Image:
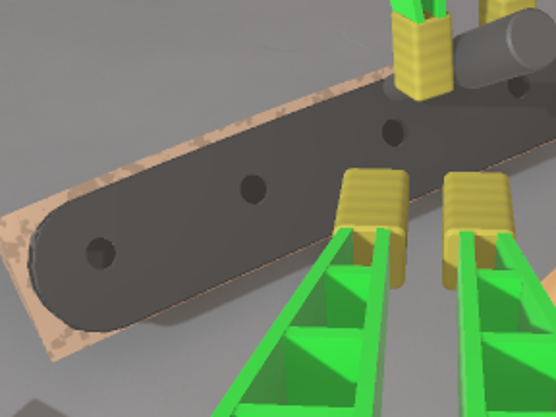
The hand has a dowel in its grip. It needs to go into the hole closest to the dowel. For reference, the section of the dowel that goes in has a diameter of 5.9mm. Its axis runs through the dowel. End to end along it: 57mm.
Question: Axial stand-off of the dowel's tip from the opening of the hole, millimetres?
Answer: 8 mm
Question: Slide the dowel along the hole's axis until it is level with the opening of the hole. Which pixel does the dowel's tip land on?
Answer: [380, 92]
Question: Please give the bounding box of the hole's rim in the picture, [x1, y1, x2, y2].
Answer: [381, 118, 408, 146]
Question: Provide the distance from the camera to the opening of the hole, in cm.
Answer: 22.6 cm
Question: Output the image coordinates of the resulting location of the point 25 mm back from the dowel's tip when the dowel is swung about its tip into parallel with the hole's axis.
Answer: [450, 69]
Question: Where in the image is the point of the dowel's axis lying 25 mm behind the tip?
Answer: [448, 68]
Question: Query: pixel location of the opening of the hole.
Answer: [395, 132]
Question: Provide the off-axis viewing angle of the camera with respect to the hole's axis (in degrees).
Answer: 26
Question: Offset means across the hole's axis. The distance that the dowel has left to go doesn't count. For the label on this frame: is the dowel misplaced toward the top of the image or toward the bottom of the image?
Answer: Top
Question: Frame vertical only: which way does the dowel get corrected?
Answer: Toward the bottom
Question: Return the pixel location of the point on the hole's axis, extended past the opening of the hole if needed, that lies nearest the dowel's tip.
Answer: [410, 128]
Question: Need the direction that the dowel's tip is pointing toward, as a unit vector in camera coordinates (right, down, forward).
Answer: [-0.49, -0.02, 0.87]
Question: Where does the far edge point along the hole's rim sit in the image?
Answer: [407, 128]
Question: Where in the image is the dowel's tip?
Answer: [395, 87]
